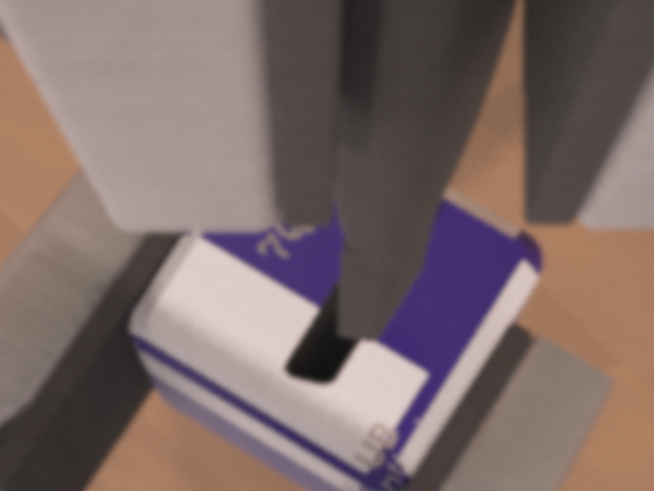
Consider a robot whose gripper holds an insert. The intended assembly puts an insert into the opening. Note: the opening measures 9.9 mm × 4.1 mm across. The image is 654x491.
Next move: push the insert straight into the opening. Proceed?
Not yet. Move the insert 3.5 mm left and 0.6 mm closer to the camera. Then guide it straight in.

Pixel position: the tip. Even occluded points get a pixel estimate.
(382, 296)

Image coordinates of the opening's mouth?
(334, 333)

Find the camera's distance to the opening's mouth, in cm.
11.1 cm

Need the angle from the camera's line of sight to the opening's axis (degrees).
17 degrees

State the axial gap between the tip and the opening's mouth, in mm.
8.5 mm

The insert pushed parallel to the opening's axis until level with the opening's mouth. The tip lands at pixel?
(377, 330)

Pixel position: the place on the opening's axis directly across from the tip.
(336, 299)
